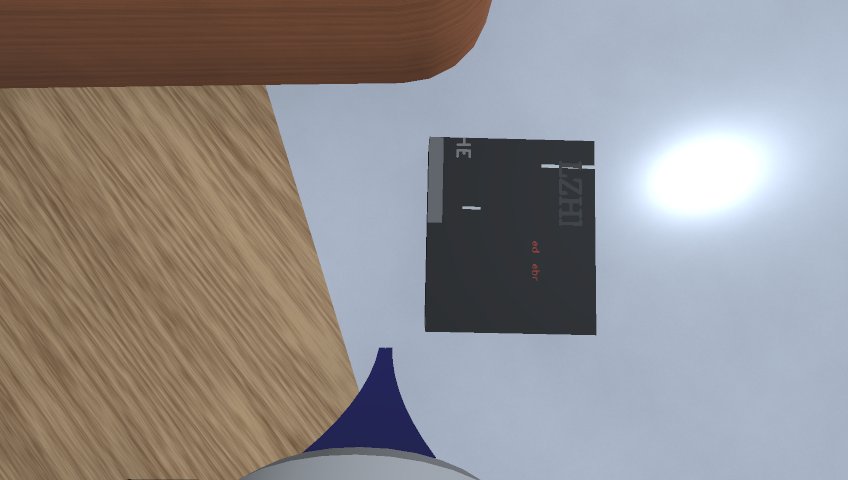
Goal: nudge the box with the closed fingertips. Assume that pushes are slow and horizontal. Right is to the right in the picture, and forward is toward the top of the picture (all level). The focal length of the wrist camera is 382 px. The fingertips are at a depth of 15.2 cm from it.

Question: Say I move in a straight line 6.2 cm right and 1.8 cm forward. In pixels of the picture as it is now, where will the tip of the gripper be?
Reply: (540, 314)

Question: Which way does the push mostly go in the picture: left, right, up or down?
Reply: right

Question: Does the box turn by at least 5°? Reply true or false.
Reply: true

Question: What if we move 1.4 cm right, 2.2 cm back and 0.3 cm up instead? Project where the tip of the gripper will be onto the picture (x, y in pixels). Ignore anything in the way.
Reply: (421, 419)

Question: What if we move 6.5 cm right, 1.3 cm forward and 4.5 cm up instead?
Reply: (600, 350)
